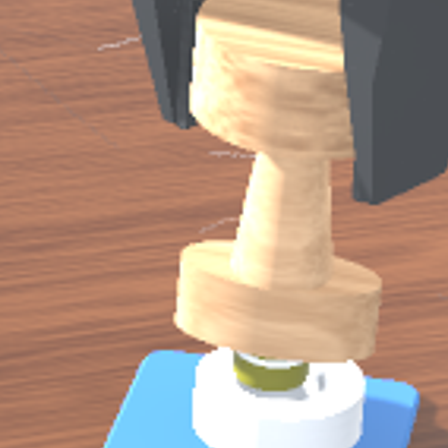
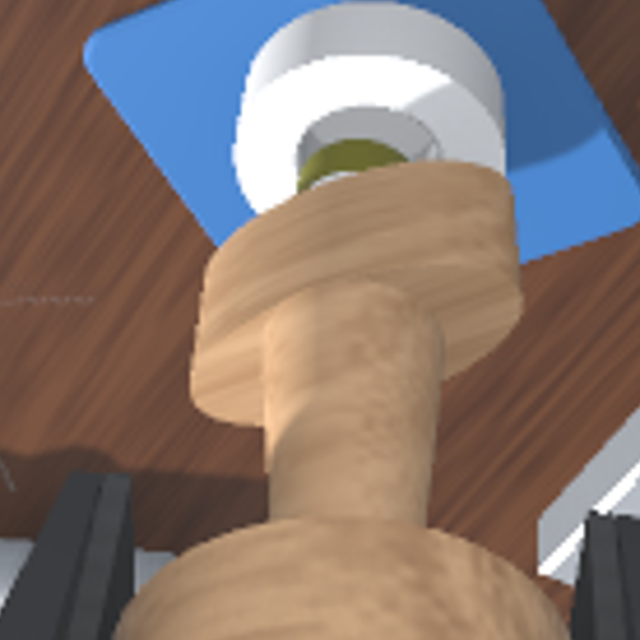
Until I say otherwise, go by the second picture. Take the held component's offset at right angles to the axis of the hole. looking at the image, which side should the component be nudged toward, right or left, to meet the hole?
right
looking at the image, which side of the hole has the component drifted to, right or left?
left
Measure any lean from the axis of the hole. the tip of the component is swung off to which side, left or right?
left
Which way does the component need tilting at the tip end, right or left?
Right
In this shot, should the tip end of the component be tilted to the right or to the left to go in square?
It should be tilted to the right.
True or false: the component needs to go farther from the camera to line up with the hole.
False
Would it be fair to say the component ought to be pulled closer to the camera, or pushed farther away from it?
pulled
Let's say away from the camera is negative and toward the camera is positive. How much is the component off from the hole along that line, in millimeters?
-2 mm
